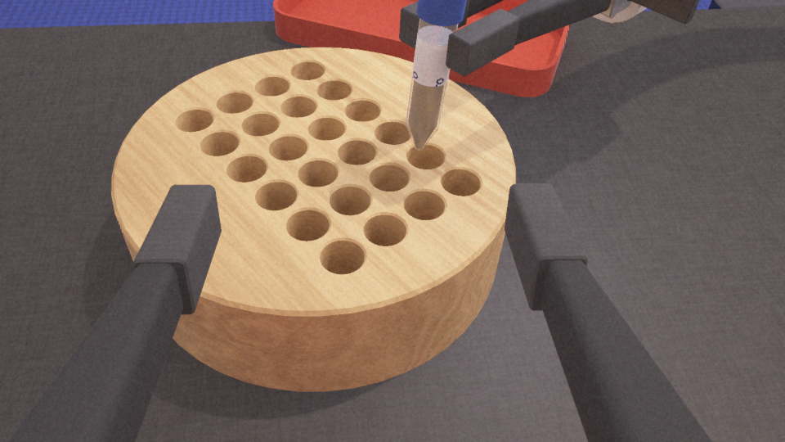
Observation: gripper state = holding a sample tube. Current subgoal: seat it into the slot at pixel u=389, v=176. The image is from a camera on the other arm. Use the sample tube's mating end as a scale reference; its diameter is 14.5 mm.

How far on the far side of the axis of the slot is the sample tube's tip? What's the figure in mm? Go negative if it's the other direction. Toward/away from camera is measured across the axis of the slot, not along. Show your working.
Tip at (418, 147), slot at (389, 176)
Gap along the axis ≈ 10.0 mm
Pushed straight in, it lands at (417, 165)
Its miss has a component of 13.4 px to the far side
Scale that way ≈ 1.5 px/mm
Offset = 13.4 / 1.5 = 8.9 mm
Final answer: 8.9

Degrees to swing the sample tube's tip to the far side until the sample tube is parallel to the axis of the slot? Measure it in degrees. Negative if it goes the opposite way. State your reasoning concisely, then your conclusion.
If it were straight, the sample tube would be seen about 50° from end-on
It's seen about 52° from end-on
Its back end leans 52 - 50 = 2° to the far side, so its tip points to the near side
Final answer: 2

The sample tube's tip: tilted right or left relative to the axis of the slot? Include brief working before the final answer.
Tip at (418, 147)
50 mm back along its center line: (434, 46)
If it were straight, that would be at (427, 47)
The difference has a component of 7.5 px right
At about 2.6 px/mm, that's 7.5 / 2.6 = 2.9 mm
Its back end leans asin(2.9 / 50) = 3° that way, so its tip points left
Final answer: left

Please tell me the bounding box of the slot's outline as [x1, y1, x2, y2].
[369, 163, 409, 190]

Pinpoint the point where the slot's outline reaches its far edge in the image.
(390, 163)

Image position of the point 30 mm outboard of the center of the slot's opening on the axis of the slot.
(391, 122)

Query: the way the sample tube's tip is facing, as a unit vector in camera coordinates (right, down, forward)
[-0.10, 0.70, 0.70]
